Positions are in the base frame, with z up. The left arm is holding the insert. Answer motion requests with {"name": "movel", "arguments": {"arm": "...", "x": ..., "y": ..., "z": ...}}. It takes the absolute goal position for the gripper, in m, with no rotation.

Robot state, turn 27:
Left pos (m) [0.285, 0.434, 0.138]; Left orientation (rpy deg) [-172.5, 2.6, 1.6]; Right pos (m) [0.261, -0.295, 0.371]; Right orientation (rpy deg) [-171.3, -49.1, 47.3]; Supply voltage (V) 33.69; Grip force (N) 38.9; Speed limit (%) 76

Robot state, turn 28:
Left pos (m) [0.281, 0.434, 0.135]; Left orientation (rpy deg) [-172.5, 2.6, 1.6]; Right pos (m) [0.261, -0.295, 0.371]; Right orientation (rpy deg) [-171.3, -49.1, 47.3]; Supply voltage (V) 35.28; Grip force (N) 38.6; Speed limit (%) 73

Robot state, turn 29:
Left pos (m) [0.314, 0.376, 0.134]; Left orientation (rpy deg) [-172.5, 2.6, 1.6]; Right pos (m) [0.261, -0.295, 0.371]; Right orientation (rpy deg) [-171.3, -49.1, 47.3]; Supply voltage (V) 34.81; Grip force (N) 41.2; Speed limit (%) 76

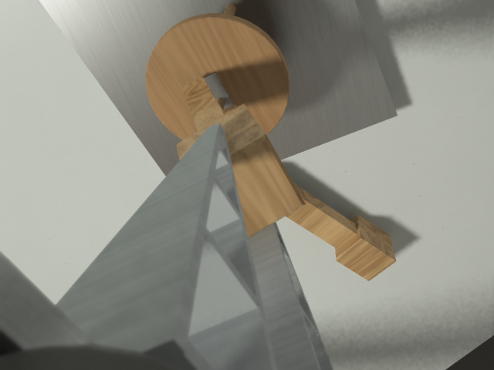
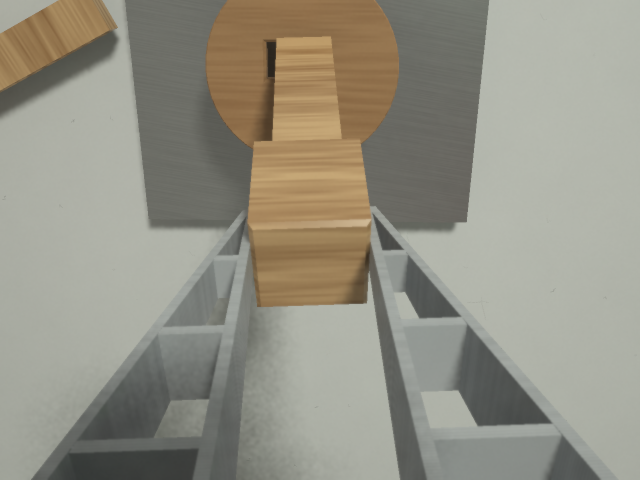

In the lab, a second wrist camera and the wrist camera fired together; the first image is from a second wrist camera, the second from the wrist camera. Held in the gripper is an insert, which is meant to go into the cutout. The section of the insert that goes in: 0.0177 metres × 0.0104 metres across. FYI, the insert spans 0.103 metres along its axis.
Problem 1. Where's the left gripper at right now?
[0.314, 0.376, 0.134]

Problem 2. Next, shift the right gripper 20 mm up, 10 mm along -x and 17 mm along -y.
{"name": "movel", "arguments": {"arm": "right", "x": 0.251, "y": -0.312, "z": 0.391}}

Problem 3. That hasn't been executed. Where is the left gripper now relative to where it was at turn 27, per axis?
[0.029, -0.058, -0.004]
